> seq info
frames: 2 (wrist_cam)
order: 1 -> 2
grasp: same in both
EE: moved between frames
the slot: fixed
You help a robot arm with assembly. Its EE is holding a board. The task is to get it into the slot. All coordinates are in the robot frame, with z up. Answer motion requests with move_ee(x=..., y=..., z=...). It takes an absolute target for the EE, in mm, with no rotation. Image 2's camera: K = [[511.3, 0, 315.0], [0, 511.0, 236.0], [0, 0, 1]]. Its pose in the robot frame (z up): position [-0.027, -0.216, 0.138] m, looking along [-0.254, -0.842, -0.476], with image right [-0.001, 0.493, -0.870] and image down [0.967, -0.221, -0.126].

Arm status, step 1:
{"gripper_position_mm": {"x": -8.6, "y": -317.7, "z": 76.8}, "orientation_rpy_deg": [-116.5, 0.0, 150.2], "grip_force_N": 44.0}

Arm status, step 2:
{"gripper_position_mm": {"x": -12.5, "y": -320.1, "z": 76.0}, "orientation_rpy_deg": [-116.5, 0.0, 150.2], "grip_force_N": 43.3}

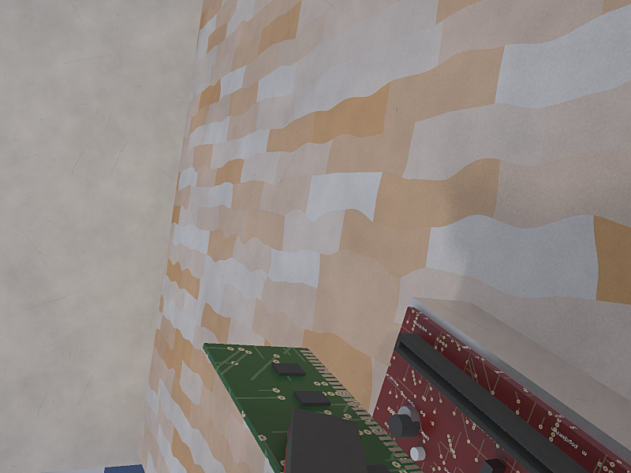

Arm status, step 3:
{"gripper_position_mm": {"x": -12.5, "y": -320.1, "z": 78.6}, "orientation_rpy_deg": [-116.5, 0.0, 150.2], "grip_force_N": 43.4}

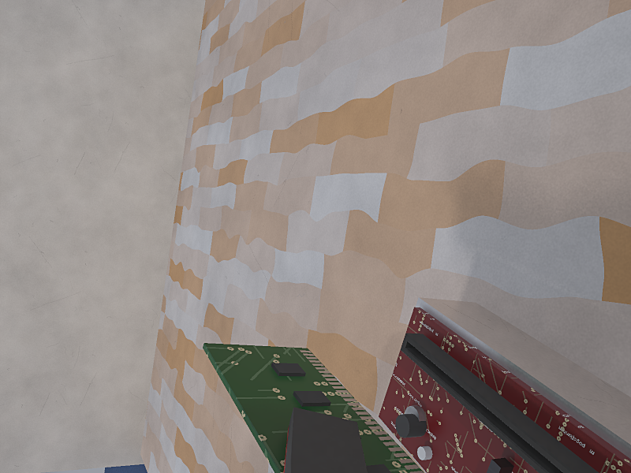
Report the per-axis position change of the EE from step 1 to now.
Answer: {"x": -3.9, "y": -2.4, "z": 1.8}
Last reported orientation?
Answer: [-116.5, 0.0, 150.2]
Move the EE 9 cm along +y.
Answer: move_ee(x=-12.5, y=-230.1, z=78.6)
